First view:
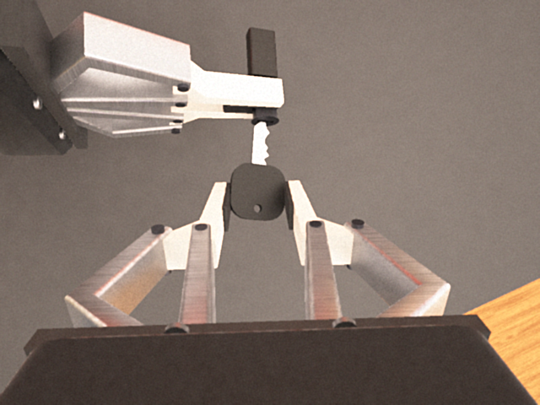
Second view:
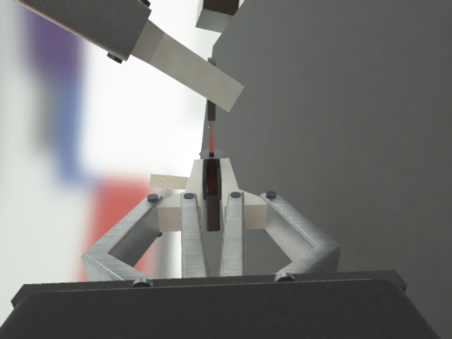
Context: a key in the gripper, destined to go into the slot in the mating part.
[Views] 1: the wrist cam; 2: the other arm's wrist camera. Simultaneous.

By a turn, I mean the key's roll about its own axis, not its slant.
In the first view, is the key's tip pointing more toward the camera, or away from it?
Away
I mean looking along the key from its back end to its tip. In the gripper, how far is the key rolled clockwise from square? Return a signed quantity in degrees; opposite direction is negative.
17
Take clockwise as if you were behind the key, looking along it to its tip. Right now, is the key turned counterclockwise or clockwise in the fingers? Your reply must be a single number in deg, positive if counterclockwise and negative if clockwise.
-17
